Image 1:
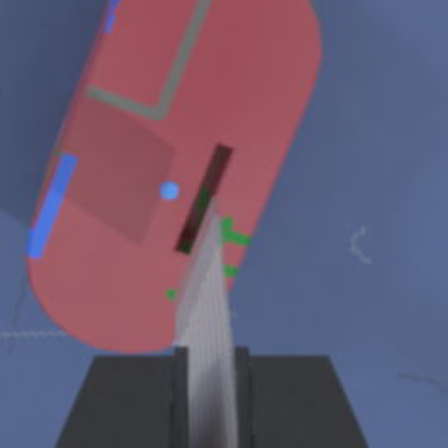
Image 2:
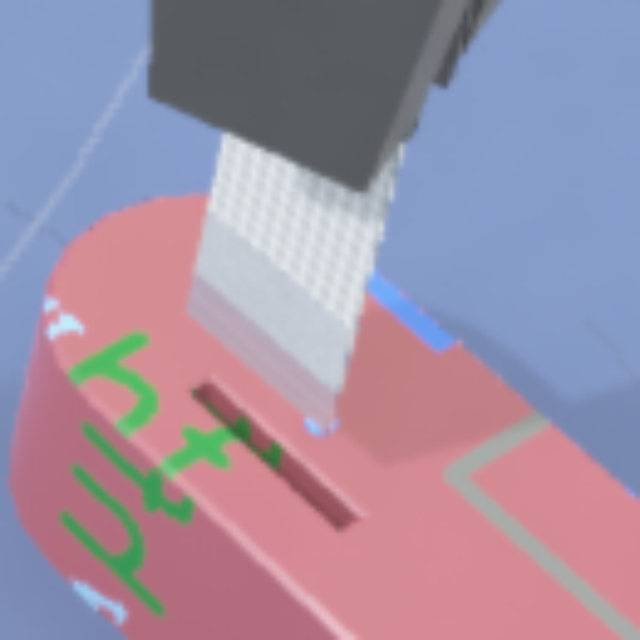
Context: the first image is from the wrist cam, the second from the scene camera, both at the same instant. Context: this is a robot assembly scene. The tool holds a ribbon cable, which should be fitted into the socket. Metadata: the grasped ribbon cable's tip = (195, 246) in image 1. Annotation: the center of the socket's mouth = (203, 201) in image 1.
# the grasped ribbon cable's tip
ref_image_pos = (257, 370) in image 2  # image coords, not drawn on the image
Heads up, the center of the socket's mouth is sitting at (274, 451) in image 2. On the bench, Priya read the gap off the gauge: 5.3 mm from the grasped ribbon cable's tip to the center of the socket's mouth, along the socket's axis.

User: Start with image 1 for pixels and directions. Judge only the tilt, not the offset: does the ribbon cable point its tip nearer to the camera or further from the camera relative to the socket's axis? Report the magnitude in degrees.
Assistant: nearer, 1°

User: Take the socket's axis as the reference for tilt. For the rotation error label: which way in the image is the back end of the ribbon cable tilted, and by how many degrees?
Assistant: Right, 3°

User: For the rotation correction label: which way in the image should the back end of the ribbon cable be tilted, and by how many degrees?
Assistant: Left, 3°

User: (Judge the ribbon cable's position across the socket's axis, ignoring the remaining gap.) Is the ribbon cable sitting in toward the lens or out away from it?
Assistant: out

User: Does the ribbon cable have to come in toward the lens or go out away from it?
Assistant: in

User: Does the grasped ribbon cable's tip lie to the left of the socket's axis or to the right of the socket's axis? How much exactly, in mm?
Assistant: left, 1 mm
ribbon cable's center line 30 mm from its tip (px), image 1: (208, 426)
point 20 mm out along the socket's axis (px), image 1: (203, 296)
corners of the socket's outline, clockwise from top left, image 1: (217, 144), (233, 149), (189, 256), (173, 251)
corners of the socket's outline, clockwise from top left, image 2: (189, 389), (210, 376), (361, 515), (340, 528)
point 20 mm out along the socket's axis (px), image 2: (337, 238)
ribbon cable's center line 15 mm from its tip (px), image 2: (295, 211)
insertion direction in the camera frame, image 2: [-0.07, 0.67, 0.74]
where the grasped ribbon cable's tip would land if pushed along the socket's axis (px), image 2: (242, 424)
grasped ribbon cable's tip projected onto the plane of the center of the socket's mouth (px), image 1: (196, 223)

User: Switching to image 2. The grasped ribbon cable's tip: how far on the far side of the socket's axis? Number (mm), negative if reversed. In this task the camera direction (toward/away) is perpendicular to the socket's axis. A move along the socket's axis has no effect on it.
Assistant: 1

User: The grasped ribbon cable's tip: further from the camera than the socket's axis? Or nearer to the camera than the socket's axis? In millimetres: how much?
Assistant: further, 1 mm
